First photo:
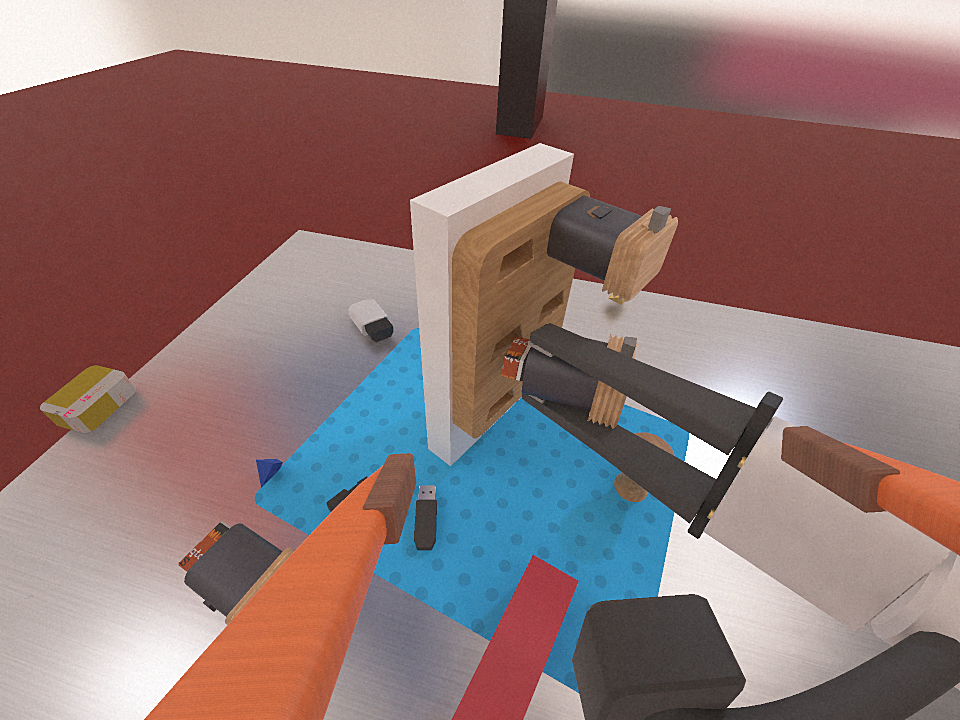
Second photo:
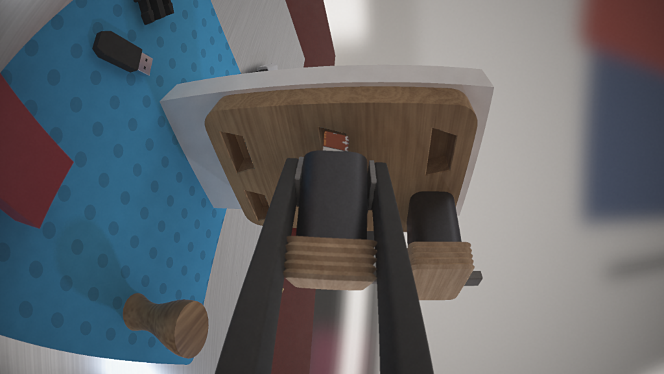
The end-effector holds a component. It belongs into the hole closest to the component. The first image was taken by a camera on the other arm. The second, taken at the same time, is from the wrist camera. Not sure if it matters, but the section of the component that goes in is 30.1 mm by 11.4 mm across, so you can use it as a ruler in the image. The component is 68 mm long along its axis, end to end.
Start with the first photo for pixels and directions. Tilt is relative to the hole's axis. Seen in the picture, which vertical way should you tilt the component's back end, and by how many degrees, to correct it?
Down, 16°

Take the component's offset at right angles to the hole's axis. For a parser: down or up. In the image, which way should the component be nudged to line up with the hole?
up

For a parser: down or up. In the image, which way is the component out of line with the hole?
down

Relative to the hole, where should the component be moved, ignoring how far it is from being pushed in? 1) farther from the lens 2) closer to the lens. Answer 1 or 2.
1

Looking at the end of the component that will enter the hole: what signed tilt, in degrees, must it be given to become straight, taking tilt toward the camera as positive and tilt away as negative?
-12°
